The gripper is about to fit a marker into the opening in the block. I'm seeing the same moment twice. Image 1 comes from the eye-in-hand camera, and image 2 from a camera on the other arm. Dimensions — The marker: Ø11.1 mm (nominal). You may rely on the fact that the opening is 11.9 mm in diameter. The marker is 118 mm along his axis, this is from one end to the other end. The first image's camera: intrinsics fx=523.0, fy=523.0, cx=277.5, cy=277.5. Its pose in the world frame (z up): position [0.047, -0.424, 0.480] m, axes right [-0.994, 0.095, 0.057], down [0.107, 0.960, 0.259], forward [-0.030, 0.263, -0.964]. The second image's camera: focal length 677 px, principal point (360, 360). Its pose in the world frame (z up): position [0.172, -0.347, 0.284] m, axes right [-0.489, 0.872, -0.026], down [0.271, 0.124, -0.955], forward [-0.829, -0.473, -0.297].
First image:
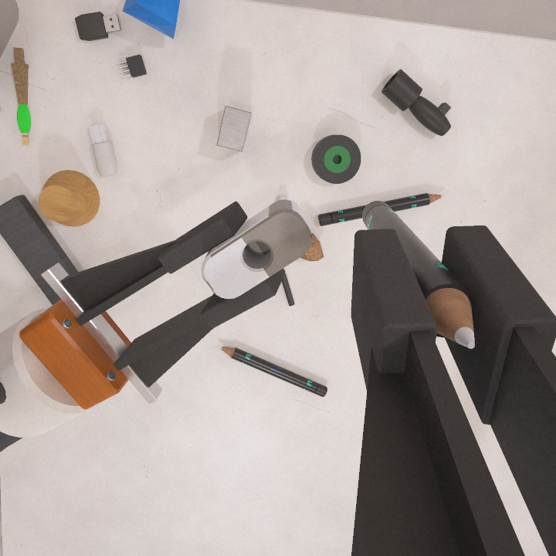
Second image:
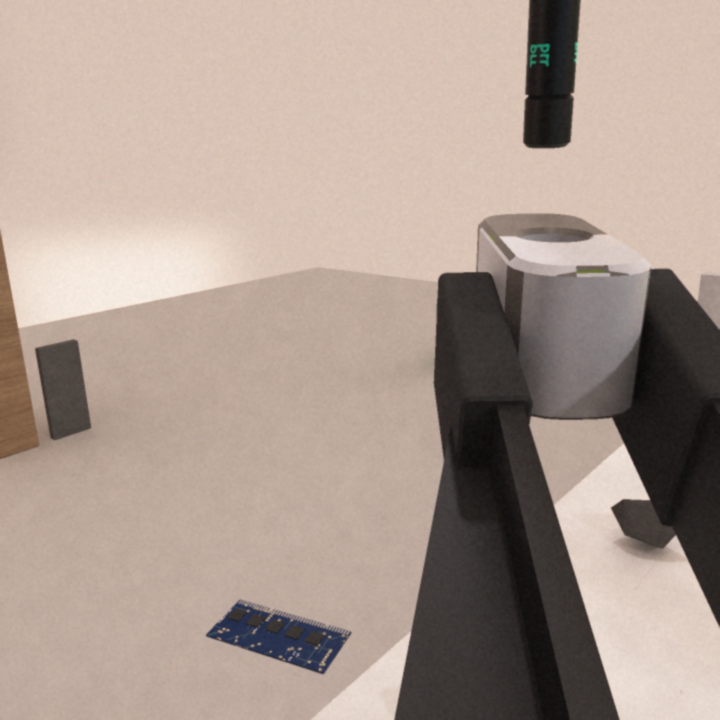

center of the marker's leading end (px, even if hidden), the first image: (376, 214)
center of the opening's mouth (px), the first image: (256, 255)
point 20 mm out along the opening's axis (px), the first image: (254, 269)
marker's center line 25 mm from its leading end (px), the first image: (386, 228)
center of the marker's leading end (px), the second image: (546, 146)
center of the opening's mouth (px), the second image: (553, 234)
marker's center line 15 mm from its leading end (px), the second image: (550, 78)
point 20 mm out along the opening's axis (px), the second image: (562, 116)
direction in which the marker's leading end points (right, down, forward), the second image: [0.05, 0.92, 0.40]
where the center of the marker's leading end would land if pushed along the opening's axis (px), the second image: (542, 195)
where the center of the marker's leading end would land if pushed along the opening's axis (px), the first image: (371, 209)
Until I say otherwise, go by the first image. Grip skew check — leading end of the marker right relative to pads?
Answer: yes
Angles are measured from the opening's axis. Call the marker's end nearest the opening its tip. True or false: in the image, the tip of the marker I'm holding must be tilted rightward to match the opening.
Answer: False
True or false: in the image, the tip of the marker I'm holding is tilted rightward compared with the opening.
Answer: True
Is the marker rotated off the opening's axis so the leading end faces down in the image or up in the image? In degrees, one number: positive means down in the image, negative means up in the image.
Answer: 0
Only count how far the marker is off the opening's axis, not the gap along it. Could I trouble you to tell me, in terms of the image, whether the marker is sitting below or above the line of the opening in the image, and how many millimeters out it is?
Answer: Above, 19.2 mm
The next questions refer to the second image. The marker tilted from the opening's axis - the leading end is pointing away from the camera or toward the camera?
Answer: away
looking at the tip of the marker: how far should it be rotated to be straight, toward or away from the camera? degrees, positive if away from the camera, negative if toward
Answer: -2°
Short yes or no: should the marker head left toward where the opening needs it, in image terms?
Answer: No
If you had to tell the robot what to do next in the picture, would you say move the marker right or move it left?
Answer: I'd say move it right.
